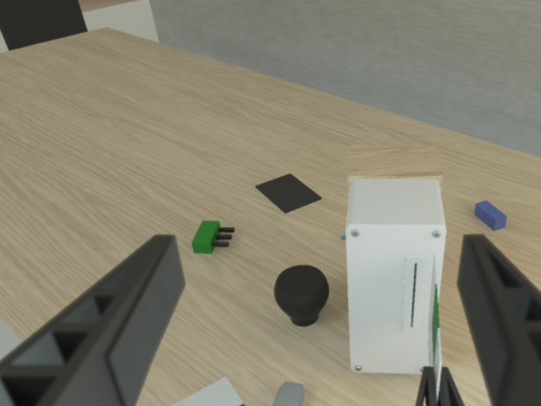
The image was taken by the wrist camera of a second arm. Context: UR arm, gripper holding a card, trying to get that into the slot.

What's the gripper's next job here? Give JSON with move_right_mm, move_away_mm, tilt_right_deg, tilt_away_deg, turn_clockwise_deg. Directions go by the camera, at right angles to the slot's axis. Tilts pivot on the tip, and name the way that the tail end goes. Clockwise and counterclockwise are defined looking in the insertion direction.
{"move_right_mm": -11.0, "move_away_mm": 8.2, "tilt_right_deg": 2, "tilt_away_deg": 6, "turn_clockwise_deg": 0}
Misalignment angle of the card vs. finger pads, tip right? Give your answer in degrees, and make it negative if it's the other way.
+3
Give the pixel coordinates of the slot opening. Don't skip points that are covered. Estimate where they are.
[413, 297]
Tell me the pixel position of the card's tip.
[431, 291]
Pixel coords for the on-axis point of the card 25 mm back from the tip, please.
[432, 318]
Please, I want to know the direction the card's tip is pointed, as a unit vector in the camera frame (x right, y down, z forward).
[0.10, -0.52, 0.85]
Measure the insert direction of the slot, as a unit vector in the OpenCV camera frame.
[0.05, -0.60, 0.80]
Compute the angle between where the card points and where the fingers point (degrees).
6
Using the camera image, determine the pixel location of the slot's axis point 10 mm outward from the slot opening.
[414, 308]
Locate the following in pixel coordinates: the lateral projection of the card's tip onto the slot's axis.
[413, 302]
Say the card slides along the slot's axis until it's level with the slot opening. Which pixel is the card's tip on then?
[430, 286]
